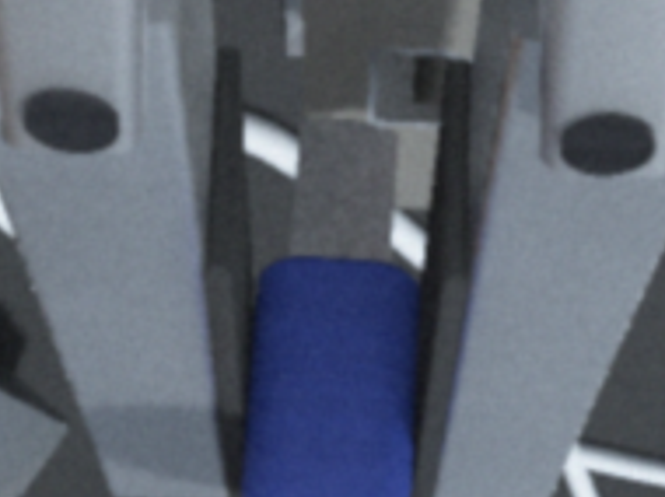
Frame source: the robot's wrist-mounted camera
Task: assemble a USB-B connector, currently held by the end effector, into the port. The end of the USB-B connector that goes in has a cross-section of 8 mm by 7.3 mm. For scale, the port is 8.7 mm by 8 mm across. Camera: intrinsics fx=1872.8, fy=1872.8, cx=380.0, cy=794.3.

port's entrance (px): [428, 89]
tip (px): [348, 148]
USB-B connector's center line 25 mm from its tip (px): [328, 457]
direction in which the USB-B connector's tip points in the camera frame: [0.05, -0.97, 0.23]
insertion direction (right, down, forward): [0.03, -0.97, 0.23]
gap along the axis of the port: 0.45 cm
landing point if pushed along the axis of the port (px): [350, 95]
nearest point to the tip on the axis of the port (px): [427, 142]
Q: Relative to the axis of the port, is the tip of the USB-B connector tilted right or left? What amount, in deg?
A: right, 1°
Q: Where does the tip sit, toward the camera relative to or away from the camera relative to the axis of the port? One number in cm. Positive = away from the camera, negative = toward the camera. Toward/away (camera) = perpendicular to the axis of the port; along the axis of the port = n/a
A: 0.11
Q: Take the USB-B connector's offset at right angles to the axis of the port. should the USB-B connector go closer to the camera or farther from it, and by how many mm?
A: closer to the camera, 1.1 mm
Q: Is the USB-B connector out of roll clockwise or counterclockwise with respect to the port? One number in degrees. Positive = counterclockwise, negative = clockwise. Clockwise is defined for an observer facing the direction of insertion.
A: -1
